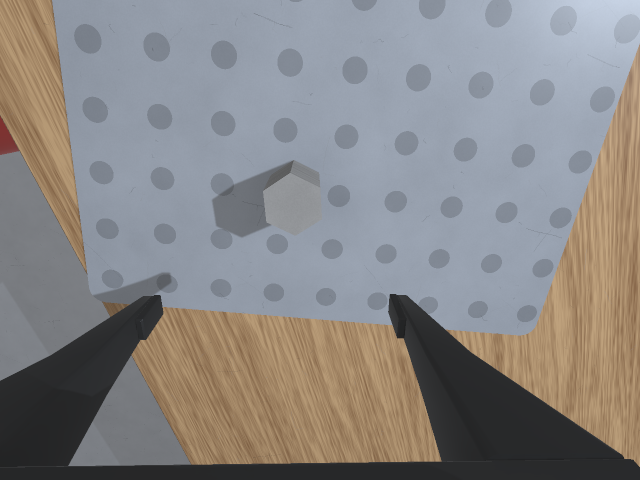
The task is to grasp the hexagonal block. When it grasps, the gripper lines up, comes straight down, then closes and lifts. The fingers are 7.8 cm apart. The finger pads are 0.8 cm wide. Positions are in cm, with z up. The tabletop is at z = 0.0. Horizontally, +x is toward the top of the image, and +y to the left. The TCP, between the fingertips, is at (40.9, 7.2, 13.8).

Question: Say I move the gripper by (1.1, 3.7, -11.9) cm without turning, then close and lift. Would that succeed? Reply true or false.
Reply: false
